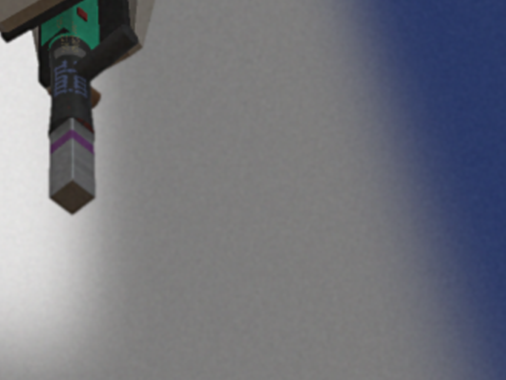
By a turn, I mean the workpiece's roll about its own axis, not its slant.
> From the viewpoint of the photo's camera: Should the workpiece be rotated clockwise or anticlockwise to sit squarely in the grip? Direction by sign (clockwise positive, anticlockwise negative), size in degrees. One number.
12
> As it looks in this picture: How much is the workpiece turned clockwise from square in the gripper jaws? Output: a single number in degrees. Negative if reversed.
-12
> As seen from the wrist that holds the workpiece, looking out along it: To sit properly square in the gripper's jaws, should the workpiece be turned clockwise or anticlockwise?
anticlockwise
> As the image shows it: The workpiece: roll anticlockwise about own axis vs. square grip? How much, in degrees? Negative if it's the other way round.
12
